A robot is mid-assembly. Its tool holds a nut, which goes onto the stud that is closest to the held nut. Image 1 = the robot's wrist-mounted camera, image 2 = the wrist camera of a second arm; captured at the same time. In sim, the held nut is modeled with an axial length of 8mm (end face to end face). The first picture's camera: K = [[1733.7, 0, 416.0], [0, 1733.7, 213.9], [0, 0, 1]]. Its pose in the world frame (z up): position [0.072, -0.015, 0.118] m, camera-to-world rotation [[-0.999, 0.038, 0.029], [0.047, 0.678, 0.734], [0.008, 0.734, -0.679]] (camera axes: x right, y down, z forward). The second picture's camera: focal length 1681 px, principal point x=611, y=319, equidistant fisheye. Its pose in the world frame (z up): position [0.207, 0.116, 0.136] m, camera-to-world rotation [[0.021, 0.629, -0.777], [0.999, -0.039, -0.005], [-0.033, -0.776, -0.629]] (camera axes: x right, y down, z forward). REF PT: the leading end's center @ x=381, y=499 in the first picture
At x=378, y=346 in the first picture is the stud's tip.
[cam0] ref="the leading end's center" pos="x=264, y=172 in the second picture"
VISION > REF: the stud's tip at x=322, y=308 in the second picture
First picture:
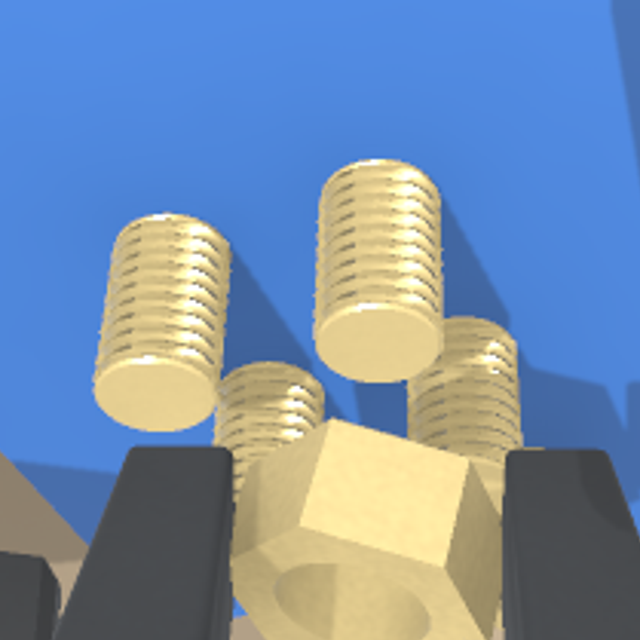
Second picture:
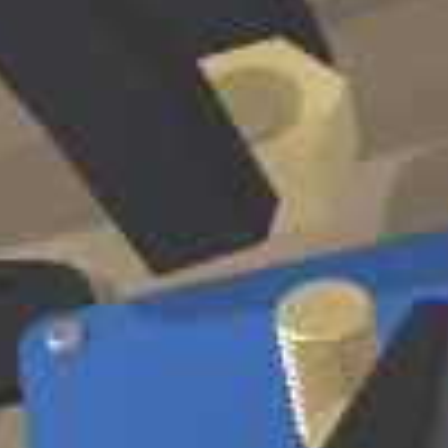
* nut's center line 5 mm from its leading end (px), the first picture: x=364, y=561
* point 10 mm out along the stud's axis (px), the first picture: x=377, y=456
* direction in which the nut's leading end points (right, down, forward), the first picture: [0.21, -0.72, 0.66]
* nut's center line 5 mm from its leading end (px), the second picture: x=253, y=134
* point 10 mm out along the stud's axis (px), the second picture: x=308, y=224
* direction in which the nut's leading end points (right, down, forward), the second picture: [0.04, 0.62, 0.78]
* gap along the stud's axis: 15.8 mm
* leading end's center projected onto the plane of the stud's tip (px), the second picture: x=289, y=306
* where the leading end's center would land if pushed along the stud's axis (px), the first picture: x=382, y=317

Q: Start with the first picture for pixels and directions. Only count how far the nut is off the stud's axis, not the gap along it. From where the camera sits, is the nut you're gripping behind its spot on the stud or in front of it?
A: In front

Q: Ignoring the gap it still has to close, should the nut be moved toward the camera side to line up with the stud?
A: No

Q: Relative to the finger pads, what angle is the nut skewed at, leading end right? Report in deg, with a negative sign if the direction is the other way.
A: 13
